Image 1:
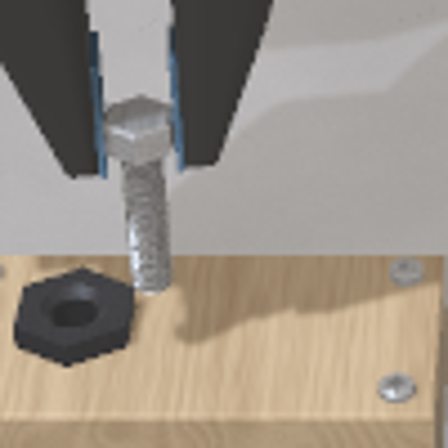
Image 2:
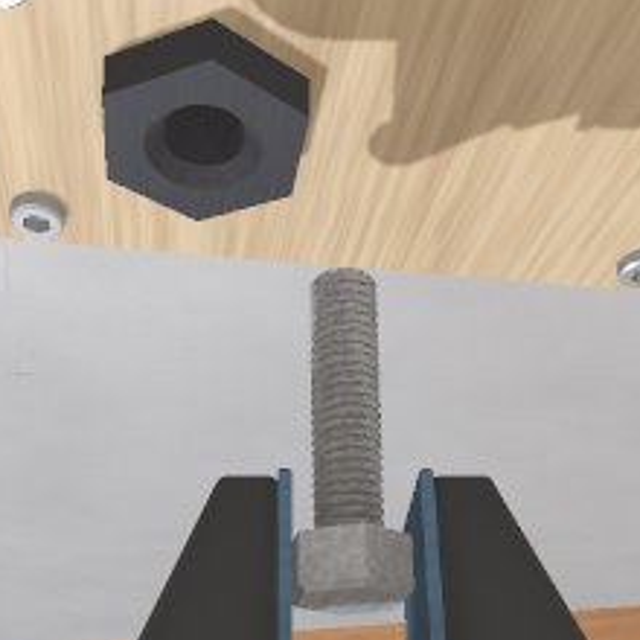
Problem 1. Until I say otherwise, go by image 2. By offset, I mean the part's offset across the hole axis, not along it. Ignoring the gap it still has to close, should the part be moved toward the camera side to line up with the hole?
Yes
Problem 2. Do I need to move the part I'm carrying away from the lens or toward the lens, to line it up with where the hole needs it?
I need to move it toward the lens.
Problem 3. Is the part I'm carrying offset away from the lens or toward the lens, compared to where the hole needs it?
It's offset away from the lens.
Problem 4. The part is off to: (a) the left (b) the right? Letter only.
b
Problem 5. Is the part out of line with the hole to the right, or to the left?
right
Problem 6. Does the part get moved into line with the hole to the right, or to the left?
left
